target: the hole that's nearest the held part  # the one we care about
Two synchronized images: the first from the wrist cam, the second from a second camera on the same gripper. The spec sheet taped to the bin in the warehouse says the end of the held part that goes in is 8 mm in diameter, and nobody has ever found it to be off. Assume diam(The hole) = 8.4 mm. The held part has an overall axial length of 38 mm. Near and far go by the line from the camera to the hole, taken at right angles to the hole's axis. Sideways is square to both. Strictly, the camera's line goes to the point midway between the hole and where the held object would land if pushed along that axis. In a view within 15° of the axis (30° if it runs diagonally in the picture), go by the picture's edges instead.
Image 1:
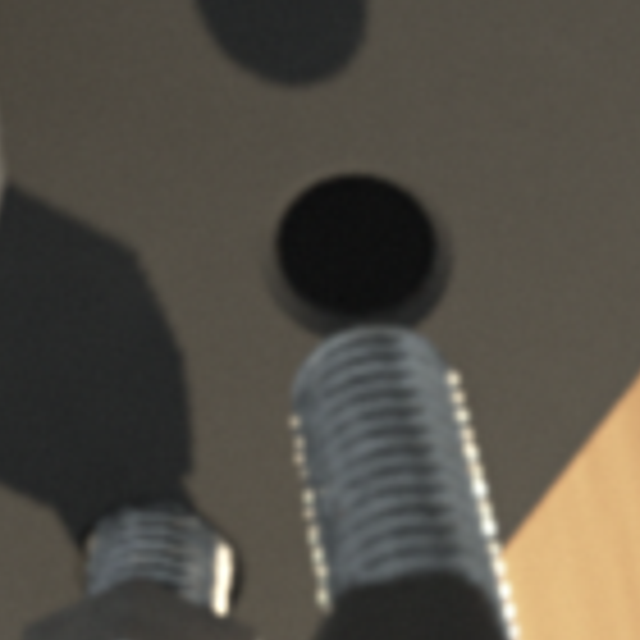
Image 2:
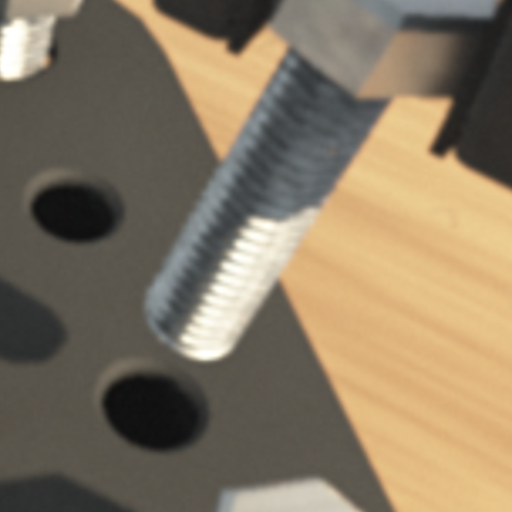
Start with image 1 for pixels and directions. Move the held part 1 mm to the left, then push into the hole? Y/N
No. Tilt the held part's back end 8 deg to the left and 5 deg toward the viewer, pivoting on its leading end. Then make that move, and push it straight in.
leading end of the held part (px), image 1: (372, 390)
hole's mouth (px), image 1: (356, 258)
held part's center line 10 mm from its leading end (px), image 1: (401, 533)
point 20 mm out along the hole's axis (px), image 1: (352, 492)
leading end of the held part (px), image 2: (188, 320)
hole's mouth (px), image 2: (151, 404)
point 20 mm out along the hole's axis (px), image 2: (202, 258)
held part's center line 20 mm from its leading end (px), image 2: (290, 153)
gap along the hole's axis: 12 mm
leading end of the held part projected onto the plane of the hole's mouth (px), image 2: (160, 400)
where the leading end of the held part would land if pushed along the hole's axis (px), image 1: (372, 262)

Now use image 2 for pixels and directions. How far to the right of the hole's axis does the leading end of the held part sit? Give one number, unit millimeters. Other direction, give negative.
+1
